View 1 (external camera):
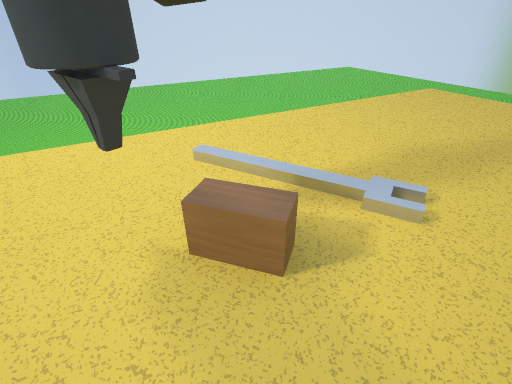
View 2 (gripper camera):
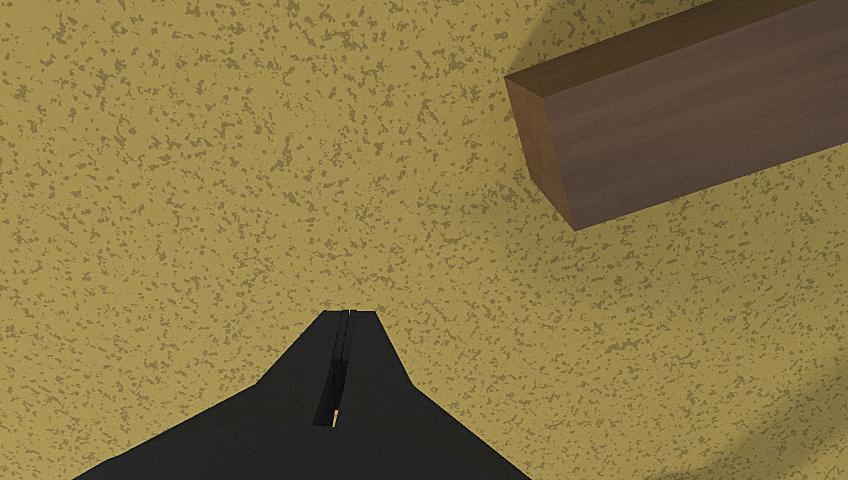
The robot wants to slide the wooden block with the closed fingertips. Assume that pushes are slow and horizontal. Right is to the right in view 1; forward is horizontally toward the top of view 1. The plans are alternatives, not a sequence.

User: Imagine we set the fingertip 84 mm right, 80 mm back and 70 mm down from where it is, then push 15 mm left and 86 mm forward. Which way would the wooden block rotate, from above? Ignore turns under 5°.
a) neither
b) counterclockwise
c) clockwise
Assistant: c

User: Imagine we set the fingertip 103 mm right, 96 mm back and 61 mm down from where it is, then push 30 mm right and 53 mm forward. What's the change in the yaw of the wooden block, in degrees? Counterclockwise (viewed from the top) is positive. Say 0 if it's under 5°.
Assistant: 29

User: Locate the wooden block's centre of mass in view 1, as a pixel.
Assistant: (242, 224)

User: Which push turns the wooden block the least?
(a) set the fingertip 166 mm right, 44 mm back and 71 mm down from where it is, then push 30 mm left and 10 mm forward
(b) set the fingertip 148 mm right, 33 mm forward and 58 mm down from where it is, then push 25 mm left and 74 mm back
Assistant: (a)

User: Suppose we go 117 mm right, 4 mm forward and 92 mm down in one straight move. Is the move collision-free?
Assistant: No

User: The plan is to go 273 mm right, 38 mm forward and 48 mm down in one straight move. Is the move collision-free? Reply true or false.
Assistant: true

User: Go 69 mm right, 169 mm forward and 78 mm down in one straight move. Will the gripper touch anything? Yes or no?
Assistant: Yes
